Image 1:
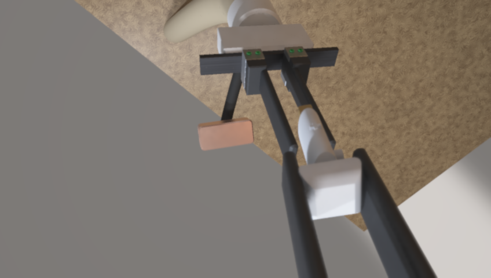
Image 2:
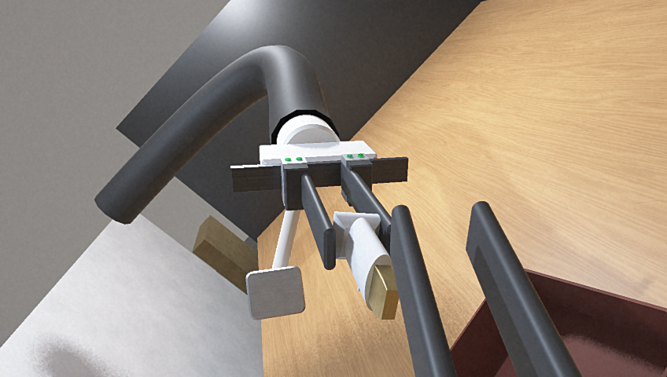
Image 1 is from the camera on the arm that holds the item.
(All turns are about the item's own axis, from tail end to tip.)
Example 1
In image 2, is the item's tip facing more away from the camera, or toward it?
toward
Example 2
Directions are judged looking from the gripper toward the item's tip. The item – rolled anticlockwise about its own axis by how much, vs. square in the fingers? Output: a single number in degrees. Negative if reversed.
8
